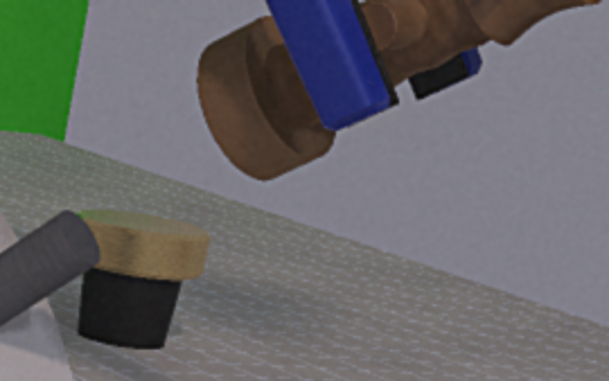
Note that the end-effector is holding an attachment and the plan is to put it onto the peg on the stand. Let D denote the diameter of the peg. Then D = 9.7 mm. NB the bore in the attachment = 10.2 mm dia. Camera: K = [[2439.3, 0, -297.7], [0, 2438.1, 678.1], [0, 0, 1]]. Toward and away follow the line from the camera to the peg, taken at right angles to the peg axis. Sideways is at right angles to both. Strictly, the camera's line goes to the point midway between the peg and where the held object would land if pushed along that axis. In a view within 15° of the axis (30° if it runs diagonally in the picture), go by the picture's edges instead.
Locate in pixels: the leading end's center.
(241, 111)

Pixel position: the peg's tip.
(80, 237)

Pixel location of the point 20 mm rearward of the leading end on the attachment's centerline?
(359, 53)

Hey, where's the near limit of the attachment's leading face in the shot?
(208, 131)

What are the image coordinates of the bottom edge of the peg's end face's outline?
(97, 264)

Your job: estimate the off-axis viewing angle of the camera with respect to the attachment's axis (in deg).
61

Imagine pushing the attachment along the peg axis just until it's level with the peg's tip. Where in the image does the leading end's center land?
(74, 223)

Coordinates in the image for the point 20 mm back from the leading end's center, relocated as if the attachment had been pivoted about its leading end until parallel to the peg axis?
(359, 33)

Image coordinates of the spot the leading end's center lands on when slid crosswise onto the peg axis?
(248, 126)

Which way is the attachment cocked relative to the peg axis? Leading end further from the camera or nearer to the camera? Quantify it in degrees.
10° further

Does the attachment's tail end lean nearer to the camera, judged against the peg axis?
Yes

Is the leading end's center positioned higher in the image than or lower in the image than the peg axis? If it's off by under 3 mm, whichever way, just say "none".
none

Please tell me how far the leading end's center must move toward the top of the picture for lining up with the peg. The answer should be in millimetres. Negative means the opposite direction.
-2.3

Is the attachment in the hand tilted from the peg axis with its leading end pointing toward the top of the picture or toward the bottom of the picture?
Up

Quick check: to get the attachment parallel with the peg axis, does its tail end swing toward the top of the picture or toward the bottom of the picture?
Up
